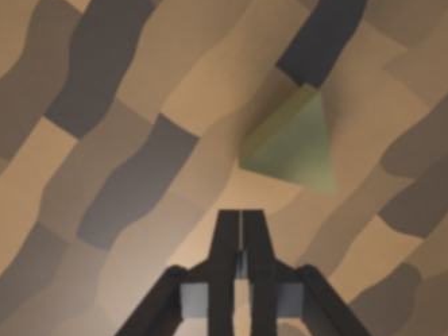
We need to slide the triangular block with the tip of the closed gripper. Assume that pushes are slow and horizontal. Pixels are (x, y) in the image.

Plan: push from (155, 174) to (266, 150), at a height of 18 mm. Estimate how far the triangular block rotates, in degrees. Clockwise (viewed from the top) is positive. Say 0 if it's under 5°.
0

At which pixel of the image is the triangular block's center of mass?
(292, 142)

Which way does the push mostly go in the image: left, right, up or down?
right
